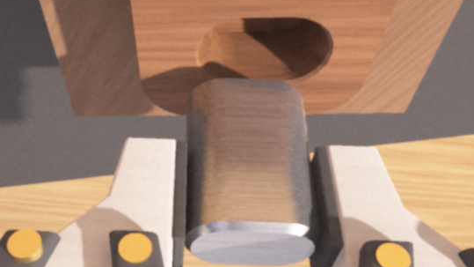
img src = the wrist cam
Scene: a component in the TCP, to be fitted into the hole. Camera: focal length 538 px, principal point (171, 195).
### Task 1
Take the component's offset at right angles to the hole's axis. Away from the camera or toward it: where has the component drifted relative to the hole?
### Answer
Away from it
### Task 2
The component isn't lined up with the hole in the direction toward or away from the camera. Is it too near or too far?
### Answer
Too far
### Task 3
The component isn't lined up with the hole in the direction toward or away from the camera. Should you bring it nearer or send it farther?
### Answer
Nearer
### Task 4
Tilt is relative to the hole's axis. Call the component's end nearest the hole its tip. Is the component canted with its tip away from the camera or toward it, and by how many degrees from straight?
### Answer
Tip away from the camera, 2.4°
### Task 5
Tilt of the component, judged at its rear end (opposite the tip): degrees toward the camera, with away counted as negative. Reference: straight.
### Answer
2.4°
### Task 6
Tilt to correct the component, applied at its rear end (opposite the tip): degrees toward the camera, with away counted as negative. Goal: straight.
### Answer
-2.4°
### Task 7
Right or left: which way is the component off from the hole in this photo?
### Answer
It's off to the left.
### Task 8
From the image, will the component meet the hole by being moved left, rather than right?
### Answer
No
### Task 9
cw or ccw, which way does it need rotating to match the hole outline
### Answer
ccw
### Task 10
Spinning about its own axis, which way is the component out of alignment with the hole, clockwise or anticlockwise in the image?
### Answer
It's out clockwise.
